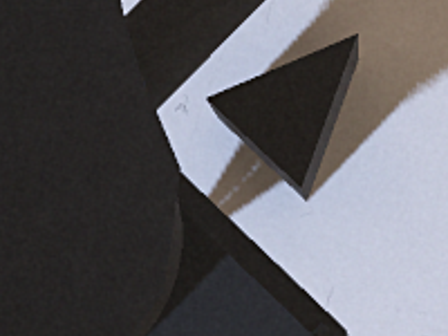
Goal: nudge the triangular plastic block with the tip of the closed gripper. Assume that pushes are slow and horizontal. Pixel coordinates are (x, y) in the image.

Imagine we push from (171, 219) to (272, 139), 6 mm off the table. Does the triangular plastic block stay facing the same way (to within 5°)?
Yes

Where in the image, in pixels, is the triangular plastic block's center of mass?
(291, 116)

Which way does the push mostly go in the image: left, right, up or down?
right
